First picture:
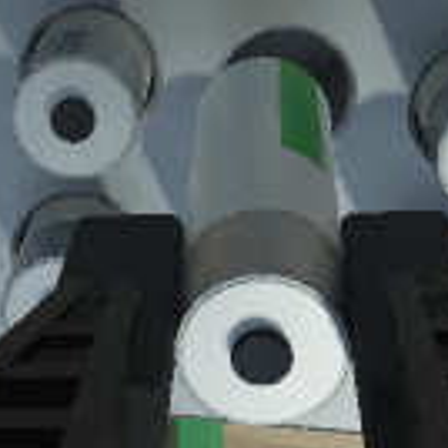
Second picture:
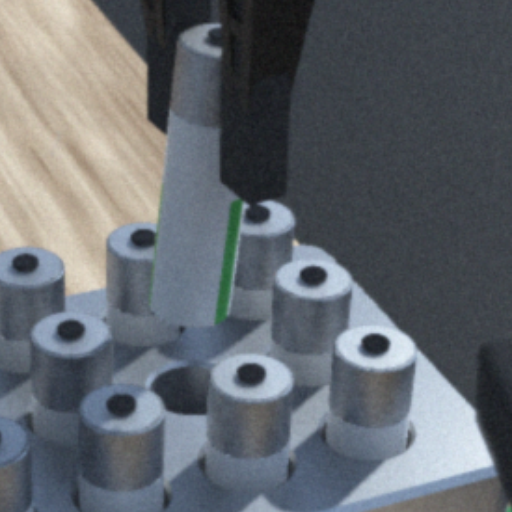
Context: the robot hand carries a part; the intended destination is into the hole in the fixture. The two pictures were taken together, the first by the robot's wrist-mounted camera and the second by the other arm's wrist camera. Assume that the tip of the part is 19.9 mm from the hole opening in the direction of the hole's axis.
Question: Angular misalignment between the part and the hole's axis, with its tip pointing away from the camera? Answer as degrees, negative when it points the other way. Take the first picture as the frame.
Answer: -5
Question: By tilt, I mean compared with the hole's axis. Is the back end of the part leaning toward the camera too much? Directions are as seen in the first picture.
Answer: No
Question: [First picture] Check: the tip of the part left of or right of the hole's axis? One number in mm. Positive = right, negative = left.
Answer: -2.5
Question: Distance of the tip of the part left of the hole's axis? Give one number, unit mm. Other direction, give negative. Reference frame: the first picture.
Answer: 2.5
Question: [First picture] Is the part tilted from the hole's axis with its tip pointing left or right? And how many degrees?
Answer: 0°
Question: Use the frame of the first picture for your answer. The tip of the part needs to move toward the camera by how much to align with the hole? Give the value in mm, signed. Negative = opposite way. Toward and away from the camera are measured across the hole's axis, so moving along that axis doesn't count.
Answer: -2.8
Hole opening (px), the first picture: [284, 93]
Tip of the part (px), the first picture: [263, 119]
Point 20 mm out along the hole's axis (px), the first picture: [287, 143]
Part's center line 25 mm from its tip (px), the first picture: [262, 218]
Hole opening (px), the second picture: [192, 387]
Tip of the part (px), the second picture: [188, 307]
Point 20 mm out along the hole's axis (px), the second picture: [195, 295]
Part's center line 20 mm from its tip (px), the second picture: [201, 206]
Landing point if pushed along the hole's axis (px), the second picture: [186, 398]
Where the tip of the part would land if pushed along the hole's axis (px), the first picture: [262, 71]
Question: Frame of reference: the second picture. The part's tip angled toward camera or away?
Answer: toward
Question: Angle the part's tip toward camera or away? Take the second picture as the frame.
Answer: away
